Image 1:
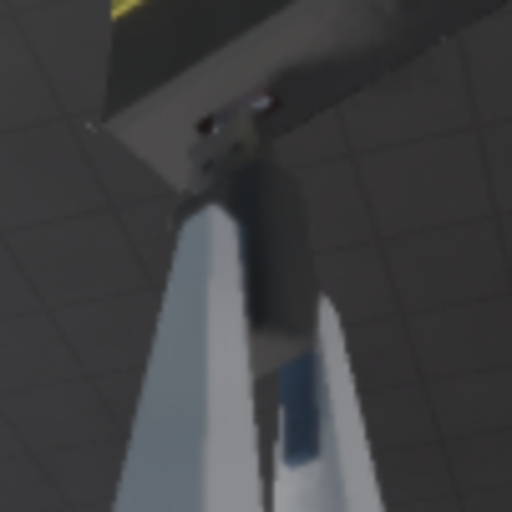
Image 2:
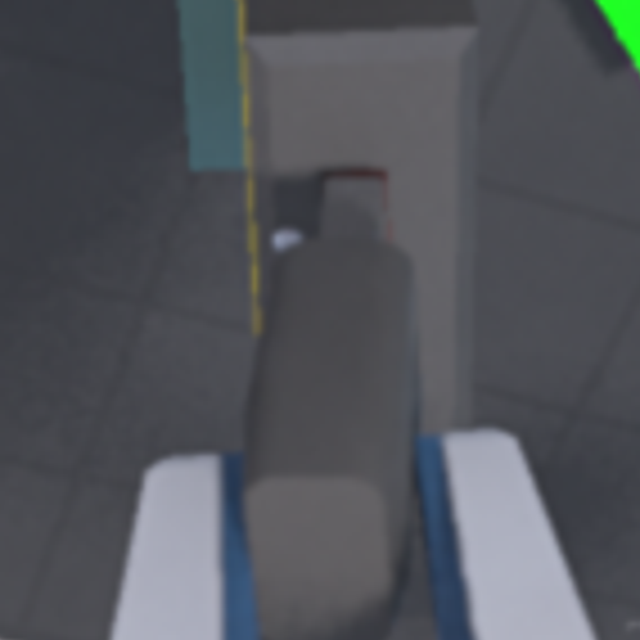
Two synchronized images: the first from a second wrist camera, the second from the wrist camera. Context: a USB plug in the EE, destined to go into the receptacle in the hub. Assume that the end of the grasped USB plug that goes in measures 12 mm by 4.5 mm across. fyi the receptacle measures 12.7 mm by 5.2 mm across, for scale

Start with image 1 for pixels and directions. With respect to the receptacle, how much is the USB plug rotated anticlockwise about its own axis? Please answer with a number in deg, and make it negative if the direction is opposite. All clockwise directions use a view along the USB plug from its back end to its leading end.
2
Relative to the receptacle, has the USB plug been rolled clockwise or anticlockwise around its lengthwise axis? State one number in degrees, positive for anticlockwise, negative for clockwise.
2
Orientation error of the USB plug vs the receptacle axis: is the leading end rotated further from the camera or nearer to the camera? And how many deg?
6 degrees nearer
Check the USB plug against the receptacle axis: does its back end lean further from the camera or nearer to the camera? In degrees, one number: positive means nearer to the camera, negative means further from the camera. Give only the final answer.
-6
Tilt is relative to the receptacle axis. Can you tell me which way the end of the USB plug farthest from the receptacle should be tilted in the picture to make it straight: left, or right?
Left
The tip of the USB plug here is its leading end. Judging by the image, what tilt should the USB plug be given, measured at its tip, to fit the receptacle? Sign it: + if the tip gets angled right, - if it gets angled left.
5°
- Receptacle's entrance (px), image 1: (238, 115)
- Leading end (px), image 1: (228, 133)
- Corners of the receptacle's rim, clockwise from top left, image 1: (191, 125), (262, 82), (284, 105), (214, 147)
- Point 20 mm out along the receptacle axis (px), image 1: (238, 216)
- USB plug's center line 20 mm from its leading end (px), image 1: (241, 247)
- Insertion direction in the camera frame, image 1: [-0.02, -0.68, 0.74]
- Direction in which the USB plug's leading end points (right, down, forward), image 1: [-0.10, -0.75, 0.66]
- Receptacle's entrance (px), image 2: (356, 237)
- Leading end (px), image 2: (359, 241)
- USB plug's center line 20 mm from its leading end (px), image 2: (339, 405)
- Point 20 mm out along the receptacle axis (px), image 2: (374, 395)
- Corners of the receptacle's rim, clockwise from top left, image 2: (321, 171), (388, 168), (389, 301), (325, 304)
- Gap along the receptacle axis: 0.3 cm
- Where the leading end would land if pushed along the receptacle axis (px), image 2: (357, 221)
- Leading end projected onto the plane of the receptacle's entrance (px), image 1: (228, 120)
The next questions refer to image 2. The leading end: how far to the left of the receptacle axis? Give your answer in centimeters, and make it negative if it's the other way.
0.0
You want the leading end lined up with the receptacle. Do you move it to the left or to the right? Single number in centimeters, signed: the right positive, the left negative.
0.0
